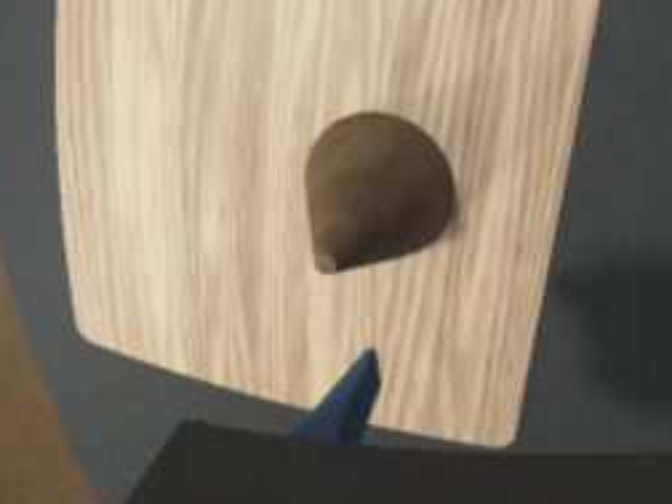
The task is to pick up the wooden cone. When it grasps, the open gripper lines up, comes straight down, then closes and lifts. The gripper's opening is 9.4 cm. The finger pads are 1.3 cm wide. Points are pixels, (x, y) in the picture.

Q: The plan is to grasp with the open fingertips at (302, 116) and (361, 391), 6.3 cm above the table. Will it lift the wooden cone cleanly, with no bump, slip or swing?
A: Yes
